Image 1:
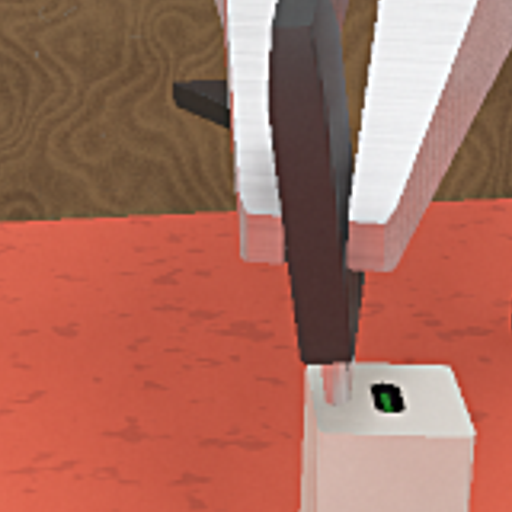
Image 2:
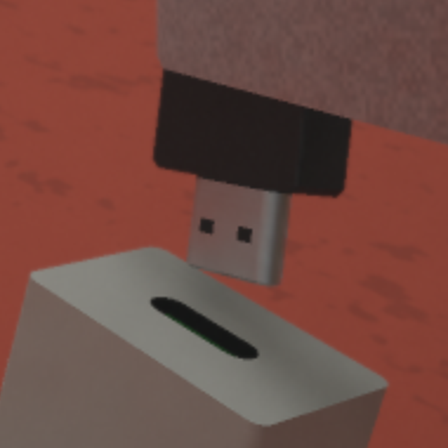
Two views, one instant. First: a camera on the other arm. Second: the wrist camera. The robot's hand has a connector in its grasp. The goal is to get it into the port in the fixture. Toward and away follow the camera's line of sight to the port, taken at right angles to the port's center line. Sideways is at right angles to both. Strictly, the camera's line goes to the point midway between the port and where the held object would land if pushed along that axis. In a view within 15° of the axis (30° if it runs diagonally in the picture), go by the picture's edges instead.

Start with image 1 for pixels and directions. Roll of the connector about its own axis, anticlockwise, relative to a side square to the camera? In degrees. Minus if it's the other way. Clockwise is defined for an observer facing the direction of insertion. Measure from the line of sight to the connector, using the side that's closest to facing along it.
-9
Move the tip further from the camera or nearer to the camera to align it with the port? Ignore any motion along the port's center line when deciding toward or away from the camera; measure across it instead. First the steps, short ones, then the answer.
Image 1: tip at [340, 382], port at [387, 397]
Image 2: tip at [232, 275], port at [203, 327]
Let g be the gap along the axis, d the offset away from image 1's camera, and s the offset to the right in image 1
s ≈ -4.8 mm
In image 1 it looks 1.2 mm out along the axis: 0.94 g + 0.33 d = 1.2
In image 2 it looks 0.9 mm across the axis (right is positive): 0.79 d - 0.61 s = 0.9
Solving: g = 2.2 mm, d = -2.6 mm
Answer: further
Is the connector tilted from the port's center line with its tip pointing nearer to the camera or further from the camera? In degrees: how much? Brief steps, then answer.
If it were straight, the connector would be seen about 71° from end-on
It's seen about 54° from end-on
Its back end leans 71 - 54 = 17° nearer to the camera, so its tip points further from the camera
Answer: 17° further
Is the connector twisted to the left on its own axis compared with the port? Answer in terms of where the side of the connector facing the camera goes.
yes
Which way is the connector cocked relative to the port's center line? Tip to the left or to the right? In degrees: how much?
8° right
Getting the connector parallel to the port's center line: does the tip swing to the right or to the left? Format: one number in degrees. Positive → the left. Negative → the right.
+8
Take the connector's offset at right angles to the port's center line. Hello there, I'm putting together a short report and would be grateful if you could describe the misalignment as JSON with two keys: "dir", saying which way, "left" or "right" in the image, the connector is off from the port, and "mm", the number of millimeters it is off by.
{"dir": "left", "mm": 4.8}
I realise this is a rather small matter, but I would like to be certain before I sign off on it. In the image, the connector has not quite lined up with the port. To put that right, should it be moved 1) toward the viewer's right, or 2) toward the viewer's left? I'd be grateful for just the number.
1
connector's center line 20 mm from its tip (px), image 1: [320, 206]
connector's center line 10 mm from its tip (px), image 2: [248, 141]
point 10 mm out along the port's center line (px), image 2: [239, 201]
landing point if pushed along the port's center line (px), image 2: [224, 302]
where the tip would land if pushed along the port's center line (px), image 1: [339, 403]
